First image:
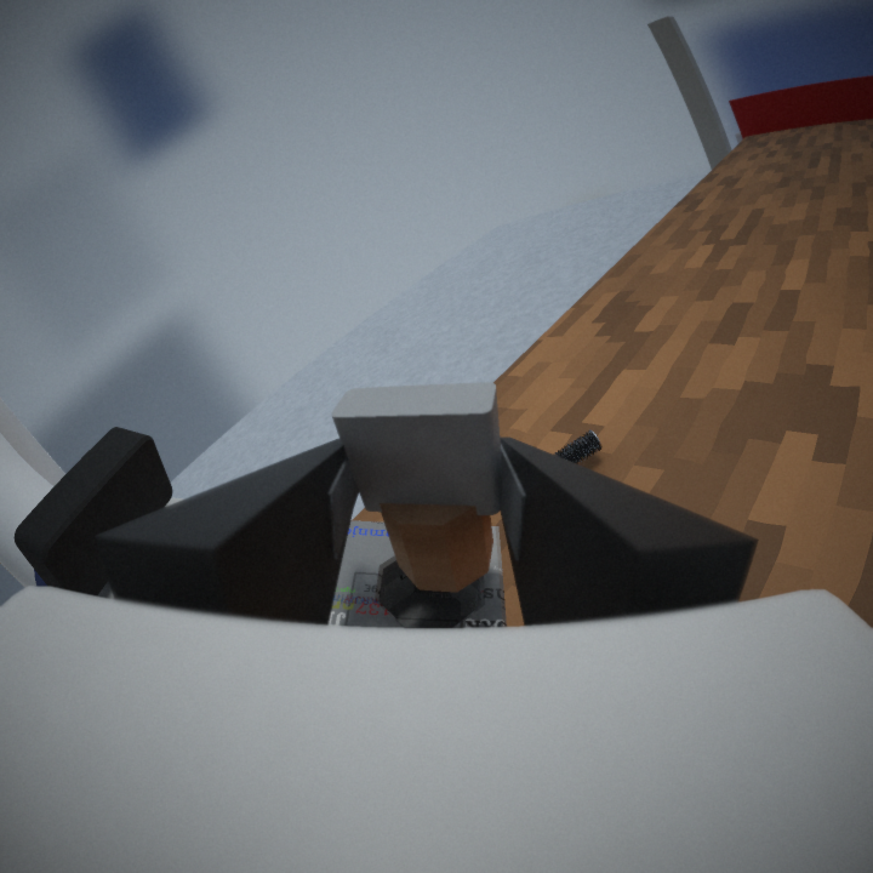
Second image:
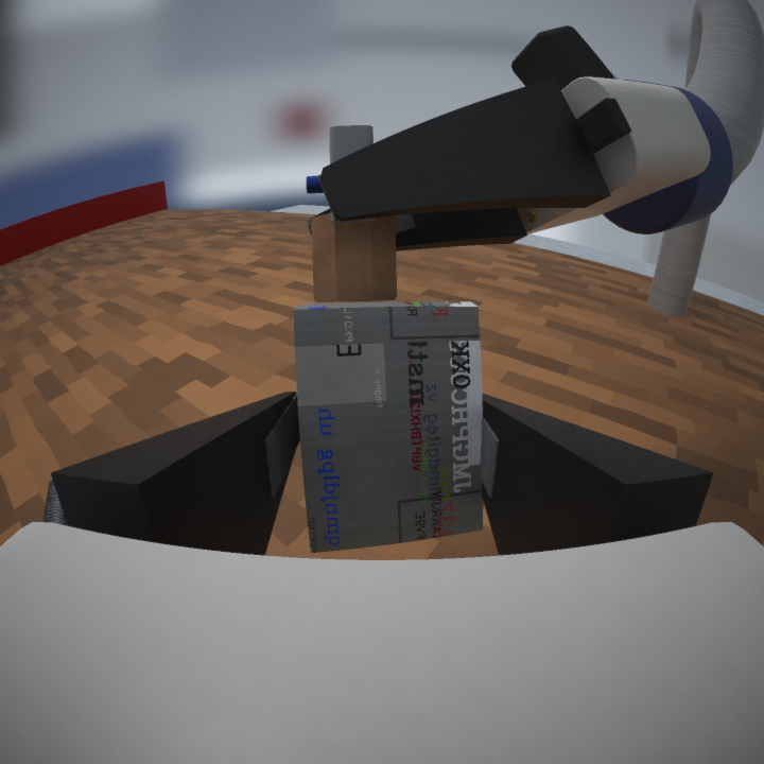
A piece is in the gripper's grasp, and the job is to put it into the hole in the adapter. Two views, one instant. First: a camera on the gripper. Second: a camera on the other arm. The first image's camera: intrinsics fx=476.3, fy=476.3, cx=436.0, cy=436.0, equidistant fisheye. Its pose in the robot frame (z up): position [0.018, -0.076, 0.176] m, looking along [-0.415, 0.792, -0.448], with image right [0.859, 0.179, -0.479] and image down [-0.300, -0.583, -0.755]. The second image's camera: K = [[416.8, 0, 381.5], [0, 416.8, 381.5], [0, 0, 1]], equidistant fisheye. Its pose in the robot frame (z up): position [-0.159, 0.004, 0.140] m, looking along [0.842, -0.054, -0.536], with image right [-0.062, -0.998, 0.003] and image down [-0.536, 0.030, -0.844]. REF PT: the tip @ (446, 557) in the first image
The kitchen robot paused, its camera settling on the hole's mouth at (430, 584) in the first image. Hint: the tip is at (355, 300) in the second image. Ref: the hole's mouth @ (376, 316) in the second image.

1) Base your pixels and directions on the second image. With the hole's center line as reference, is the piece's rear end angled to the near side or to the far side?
Near side
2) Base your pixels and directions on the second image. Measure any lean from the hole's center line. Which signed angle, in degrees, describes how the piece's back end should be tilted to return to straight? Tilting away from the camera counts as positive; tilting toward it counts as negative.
+10°
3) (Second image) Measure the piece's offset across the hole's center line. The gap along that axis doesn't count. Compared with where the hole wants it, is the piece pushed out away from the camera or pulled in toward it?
Pushed out
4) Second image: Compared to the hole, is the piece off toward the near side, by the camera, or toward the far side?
Toward the far side, 3 mm.
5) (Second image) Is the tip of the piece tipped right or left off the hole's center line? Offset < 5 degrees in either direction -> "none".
none
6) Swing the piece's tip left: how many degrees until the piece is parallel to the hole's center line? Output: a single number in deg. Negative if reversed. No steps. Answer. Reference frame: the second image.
-1
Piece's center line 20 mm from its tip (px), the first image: (435, 503)
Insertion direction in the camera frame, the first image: [-0.02, 0.81, 0.58]
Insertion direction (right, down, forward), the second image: [0.05, 1.00, 0.05]
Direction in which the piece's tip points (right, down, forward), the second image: [0.02, 0.98, 0.22]
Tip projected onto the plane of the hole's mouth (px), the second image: (356, 318)
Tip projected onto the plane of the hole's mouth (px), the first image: (446, 569)
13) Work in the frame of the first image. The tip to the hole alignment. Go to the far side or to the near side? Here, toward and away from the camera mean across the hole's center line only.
Near side
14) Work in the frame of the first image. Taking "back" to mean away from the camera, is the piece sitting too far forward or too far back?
too far back
